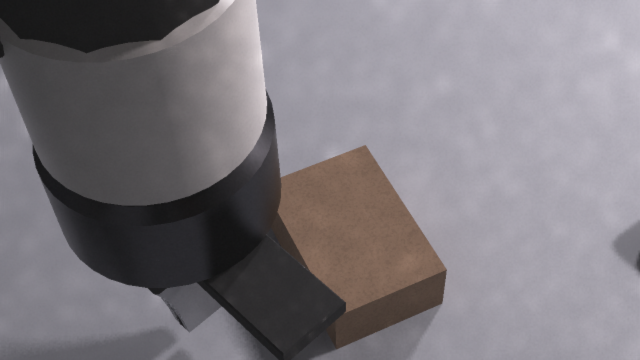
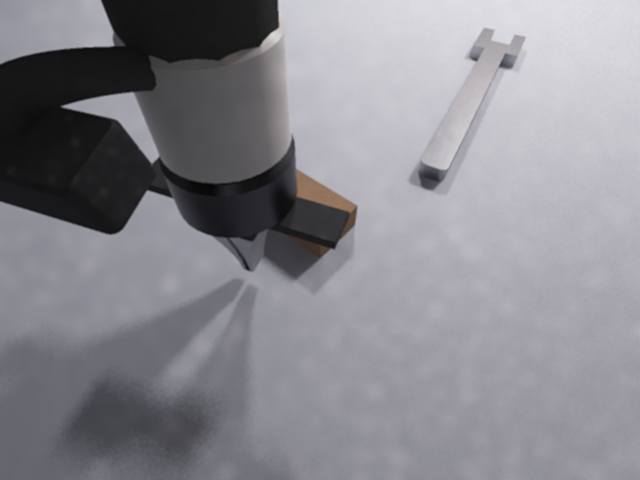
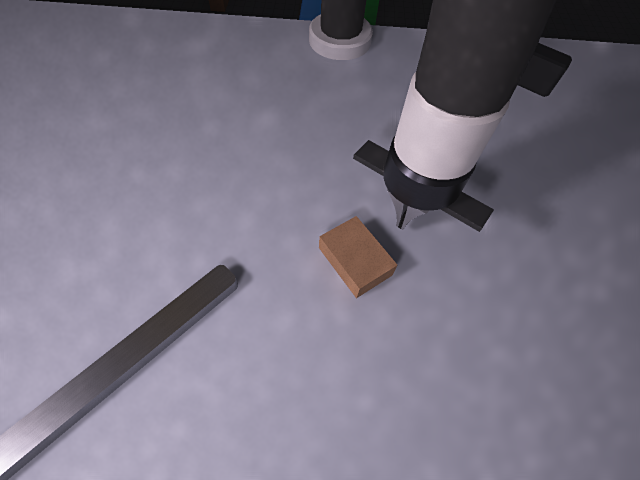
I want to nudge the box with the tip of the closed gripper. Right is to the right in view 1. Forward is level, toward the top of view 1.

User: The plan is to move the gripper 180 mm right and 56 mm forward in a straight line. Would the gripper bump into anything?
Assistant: Yes.
